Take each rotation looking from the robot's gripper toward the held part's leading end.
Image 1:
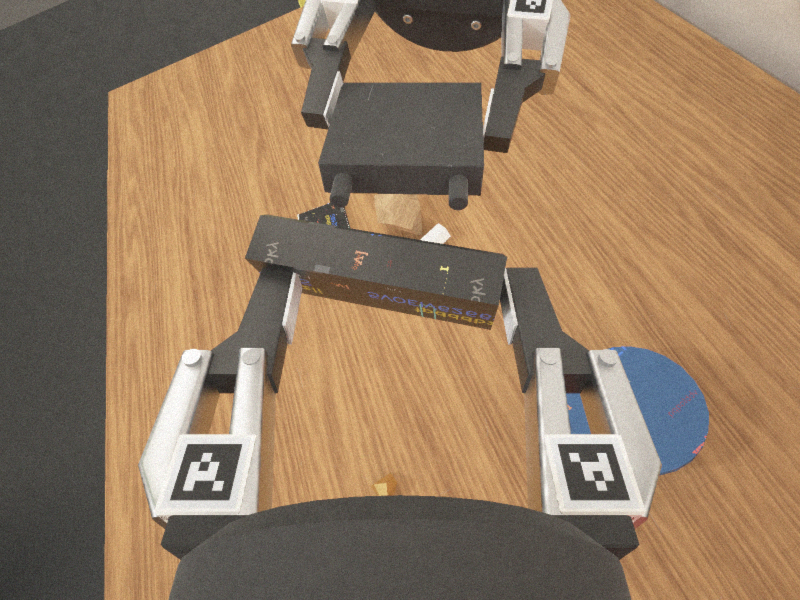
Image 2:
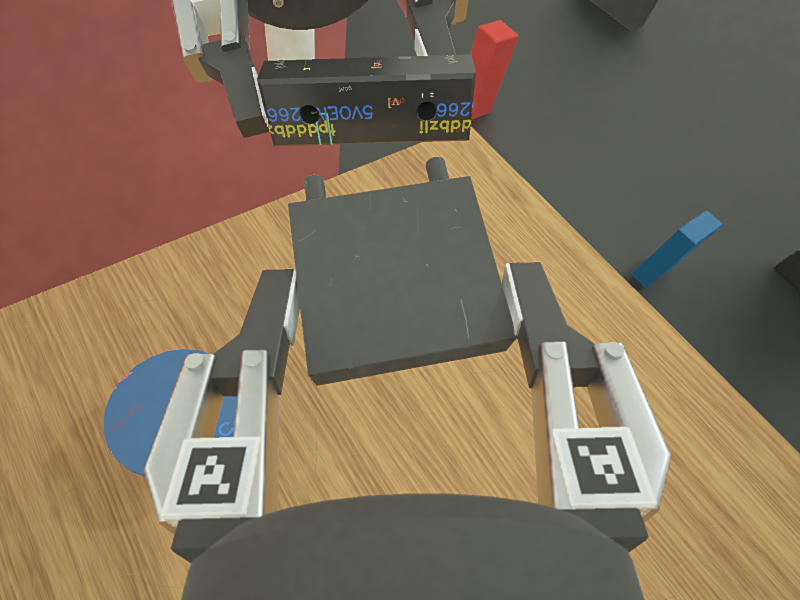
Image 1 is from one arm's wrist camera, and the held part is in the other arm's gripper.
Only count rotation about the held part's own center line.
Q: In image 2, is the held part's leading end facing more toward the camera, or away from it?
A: Away

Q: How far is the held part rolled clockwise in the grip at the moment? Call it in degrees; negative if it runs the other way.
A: +1.5
